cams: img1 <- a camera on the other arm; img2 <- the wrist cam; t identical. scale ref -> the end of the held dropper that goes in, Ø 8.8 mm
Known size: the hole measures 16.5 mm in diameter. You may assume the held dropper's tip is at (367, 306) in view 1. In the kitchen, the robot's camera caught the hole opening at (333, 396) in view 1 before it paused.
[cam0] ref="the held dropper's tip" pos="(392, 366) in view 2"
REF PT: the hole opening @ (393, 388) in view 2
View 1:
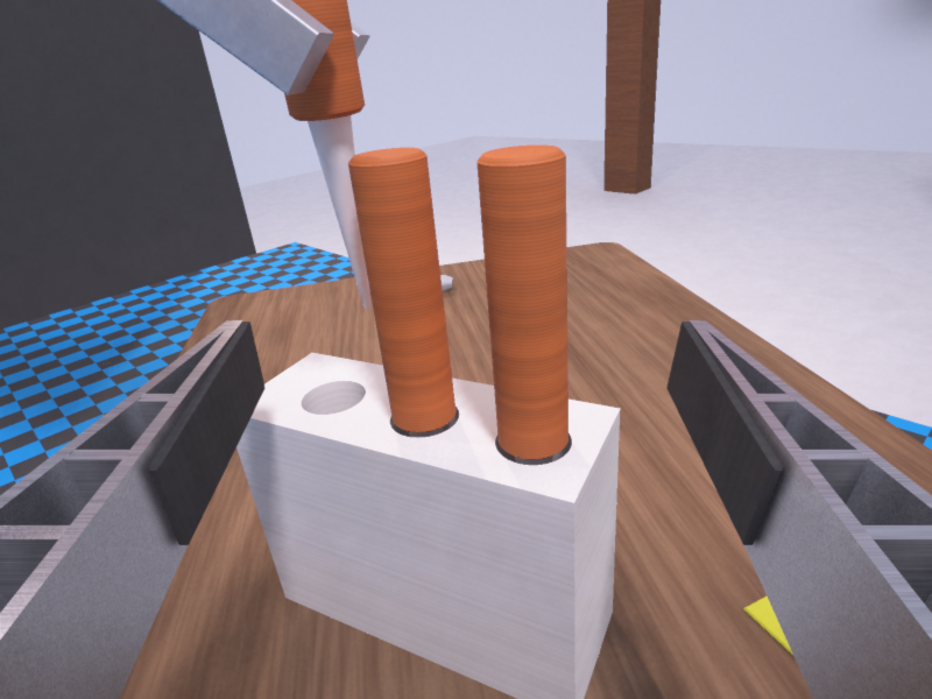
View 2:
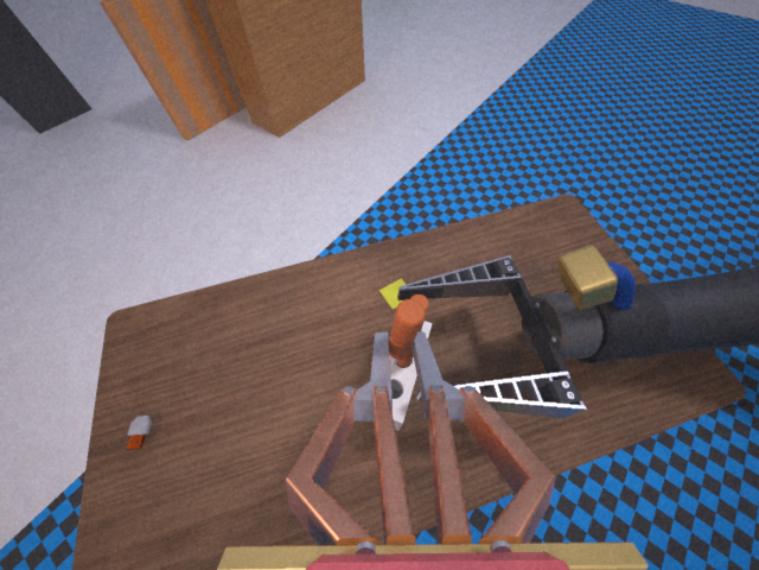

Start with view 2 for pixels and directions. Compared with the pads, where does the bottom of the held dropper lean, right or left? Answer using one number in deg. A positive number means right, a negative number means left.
-4
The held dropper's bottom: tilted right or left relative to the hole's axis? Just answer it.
left
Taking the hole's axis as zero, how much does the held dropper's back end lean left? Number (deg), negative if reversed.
-4
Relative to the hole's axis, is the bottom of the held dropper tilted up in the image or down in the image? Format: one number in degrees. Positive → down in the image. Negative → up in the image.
0
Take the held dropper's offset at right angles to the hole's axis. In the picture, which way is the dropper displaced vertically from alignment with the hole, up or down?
Up
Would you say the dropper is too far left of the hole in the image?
Yes
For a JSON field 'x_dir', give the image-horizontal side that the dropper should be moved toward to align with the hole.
right
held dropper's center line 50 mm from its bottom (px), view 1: (320, 76)
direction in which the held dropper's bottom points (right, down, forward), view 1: [0.10, 0.86, 0.51]
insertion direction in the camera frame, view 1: [0.09, 0.89, 0.45]
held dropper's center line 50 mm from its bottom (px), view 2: (399, 345)
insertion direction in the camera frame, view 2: [0.01, 0.50, 0.86]
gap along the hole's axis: 24.1 mm
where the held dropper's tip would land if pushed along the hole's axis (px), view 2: (391, 373)
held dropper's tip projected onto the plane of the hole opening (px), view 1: (382, 393)
